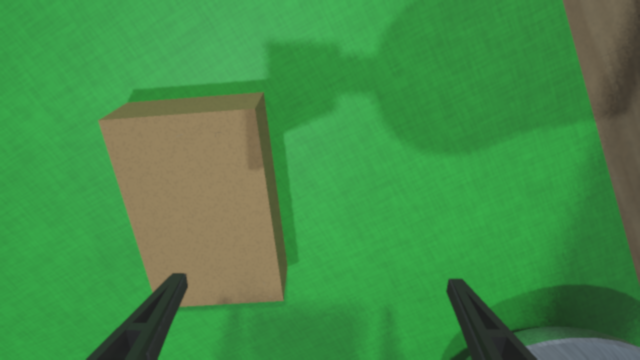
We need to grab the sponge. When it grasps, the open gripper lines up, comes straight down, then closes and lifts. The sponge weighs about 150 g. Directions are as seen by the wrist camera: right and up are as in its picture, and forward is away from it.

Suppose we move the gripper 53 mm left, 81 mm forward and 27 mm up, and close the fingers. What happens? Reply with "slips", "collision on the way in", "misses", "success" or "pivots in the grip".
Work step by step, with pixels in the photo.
Open fingertips: (134, 188) and (294, 191)
Their height above the table: 6 mm
Way in: clear.
The fingers overlap it by 22 mm from their tips.
Width at the pads: 65 mm
Once gripped, the pads press on it about 5° from head-on.
Weight: about 150 g
Center of mass: (208, 205), 5 mm horizontally from the middle of where it's gripped
The pads can hold that.
Answer: success

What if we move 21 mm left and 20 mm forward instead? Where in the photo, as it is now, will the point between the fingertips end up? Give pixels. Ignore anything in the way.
(259, 268)

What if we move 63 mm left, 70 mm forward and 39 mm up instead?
(185, 164)
